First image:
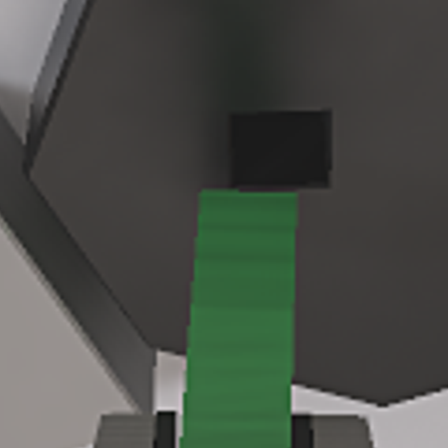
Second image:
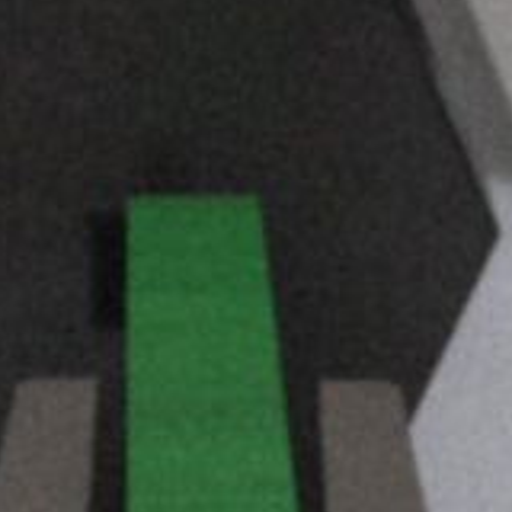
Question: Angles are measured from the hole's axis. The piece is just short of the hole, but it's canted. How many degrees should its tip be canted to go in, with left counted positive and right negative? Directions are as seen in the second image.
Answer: -2°

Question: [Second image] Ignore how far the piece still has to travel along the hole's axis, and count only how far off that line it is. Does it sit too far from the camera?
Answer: No.

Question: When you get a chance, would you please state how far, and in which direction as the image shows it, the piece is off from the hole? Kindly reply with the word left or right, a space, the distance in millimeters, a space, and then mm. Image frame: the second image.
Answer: right 3.5 mm

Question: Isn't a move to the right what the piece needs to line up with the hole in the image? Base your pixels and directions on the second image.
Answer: No

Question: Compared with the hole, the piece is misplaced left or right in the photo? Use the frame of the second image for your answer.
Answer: Right
